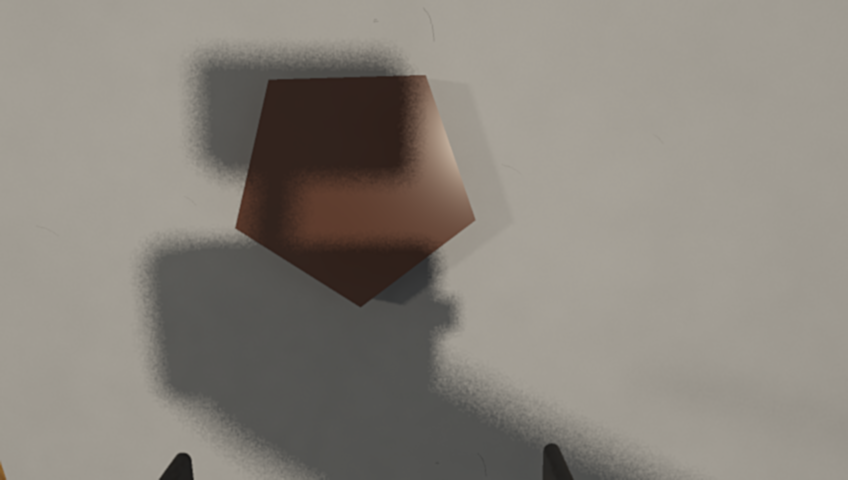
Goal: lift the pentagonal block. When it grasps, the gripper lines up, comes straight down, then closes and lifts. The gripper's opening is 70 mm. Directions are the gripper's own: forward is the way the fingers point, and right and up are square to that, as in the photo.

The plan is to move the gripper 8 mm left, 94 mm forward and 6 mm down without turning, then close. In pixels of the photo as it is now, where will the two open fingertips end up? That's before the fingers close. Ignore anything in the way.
(275, 329) and (461, 325)

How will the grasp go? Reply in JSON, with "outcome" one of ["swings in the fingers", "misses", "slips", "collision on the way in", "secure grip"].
{"outcome": "misses"}
